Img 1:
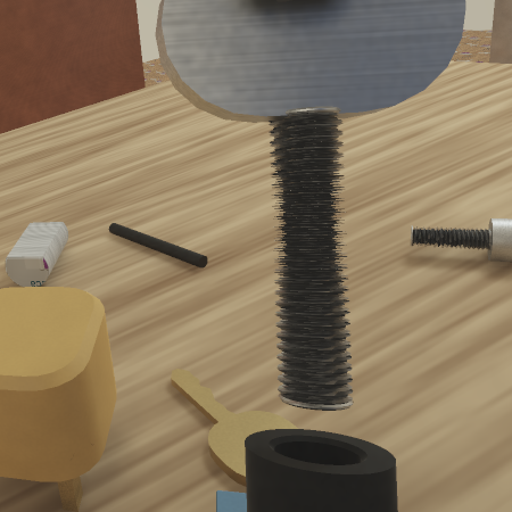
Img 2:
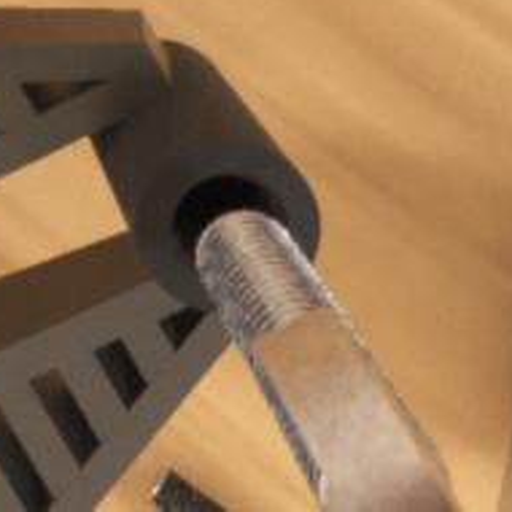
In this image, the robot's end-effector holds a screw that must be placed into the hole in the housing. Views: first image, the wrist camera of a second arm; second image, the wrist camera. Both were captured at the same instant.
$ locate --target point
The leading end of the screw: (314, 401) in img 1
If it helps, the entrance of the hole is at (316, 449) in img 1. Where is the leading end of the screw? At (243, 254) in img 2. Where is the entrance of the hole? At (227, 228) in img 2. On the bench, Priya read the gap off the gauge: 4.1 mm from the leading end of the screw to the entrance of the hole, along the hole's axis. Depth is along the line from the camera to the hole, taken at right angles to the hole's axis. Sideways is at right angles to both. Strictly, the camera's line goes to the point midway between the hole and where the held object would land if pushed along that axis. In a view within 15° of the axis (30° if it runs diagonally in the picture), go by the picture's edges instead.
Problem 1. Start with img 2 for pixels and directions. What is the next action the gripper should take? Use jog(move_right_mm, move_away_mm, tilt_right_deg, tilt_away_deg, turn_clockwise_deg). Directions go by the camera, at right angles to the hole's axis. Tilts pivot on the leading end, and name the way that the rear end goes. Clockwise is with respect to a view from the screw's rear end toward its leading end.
jog(0.0, 0.0, 0, 0, 0)
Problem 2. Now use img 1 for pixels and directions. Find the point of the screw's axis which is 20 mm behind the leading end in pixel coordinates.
(306, 175)
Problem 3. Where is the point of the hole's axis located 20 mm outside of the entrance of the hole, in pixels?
(308, 221)
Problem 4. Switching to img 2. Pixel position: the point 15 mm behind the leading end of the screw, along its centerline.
(316, 375)
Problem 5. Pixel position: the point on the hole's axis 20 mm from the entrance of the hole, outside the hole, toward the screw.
(321, 384)
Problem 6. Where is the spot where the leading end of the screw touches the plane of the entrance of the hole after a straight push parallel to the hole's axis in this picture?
(227, 228)
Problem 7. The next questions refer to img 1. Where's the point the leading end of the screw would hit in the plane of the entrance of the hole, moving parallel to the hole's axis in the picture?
(316, 449)
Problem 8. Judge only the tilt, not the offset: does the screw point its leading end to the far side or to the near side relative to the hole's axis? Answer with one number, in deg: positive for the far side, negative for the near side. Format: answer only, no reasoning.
0
